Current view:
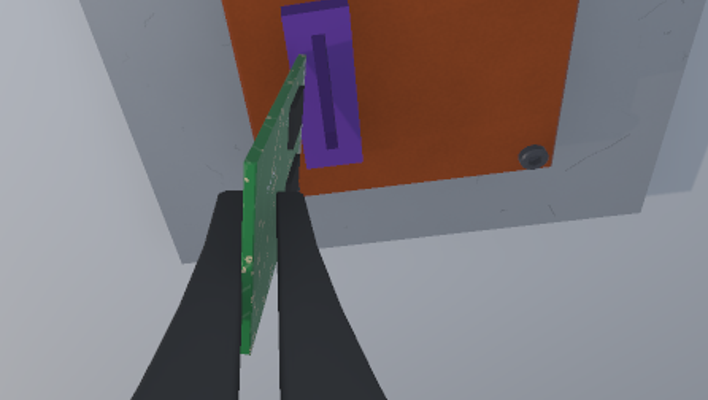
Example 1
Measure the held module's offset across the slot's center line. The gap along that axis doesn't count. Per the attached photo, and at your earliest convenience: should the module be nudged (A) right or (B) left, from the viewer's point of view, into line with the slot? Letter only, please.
A

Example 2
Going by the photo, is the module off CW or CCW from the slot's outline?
It's off 10° CW.

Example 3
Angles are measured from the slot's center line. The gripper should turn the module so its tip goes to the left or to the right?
So the tip goes to the left.

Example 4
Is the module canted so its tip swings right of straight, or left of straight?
Right

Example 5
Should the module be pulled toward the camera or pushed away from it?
pulled

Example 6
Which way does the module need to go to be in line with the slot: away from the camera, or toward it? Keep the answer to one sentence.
It needs to go toward the camera.

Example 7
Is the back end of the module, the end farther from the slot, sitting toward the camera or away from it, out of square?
Toward the camera

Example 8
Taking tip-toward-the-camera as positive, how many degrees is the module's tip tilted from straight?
-18 degrees
